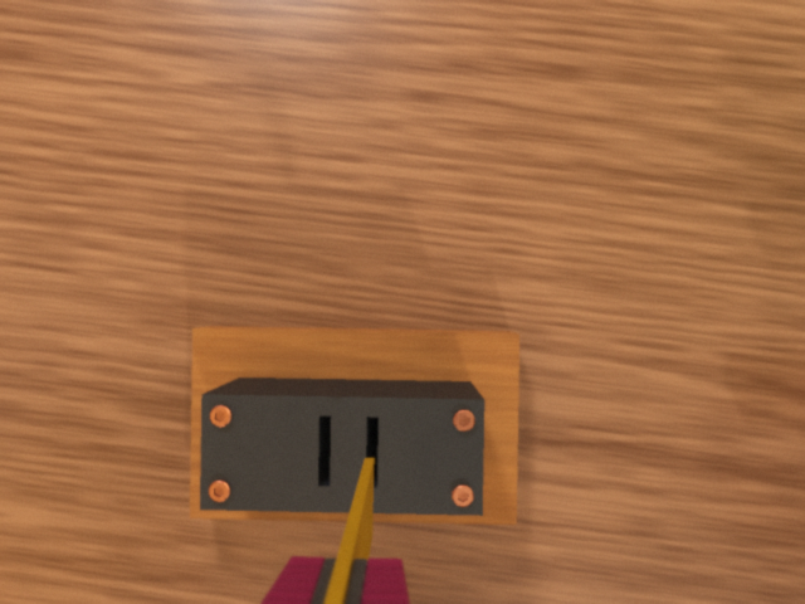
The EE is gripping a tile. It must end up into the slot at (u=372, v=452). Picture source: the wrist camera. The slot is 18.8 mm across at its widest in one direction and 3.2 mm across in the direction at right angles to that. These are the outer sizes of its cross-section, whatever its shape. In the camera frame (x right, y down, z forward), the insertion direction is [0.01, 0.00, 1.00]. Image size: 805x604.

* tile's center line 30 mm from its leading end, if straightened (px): (358, 544)

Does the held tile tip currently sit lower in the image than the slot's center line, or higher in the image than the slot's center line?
lower

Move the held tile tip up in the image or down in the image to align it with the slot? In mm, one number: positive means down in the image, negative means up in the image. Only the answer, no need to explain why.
-4.7

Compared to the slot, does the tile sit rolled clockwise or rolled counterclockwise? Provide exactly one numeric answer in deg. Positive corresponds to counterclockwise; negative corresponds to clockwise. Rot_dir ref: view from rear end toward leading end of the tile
0

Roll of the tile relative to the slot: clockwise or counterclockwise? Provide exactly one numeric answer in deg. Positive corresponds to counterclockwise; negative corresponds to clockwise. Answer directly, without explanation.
0
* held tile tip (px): (368, 496)
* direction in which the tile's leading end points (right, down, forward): [0.01, 0.00, 1.00]

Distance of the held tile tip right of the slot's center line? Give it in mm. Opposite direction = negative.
0.5
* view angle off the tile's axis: 17°
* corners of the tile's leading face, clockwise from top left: (364, 457), (374, 457), (372, 534), (363, 534)
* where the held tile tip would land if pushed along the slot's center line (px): (374, 469)

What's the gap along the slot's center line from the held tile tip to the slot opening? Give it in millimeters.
Hard to tell from nearly end-on: about 10 to 29 mm. A look from the side would settle it.
